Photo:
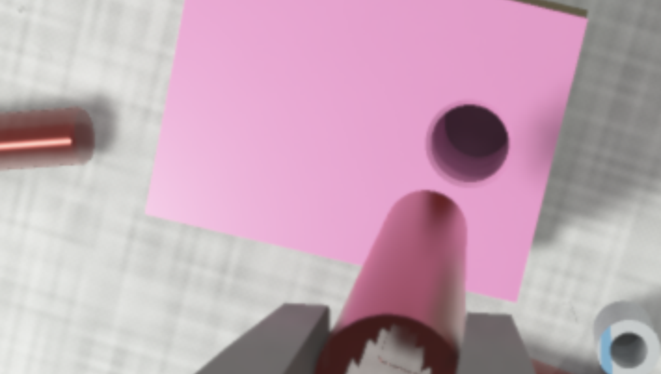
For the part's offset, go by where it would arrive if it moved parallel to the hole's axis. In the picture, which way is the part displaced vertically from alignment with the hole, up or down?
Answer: Down
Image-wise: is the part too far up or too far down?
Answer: Too far down
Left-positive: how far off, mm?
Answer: 6.2 mm
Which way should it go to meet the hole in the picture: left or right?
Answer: Right
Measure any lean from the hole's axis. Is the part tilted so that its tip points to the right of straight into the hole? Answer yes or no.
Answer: no
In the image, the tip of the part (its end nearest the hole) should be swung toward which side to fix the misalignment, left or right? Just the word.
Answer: right
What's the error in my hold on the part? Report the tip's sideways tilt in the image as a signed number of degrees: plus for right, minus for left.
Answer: -3°
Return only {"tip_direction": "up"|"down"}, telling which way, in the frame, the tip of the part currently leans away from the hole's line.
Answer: {"tip_direction": "down"}
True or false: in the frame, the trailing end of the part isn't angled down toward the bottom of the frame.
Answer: True
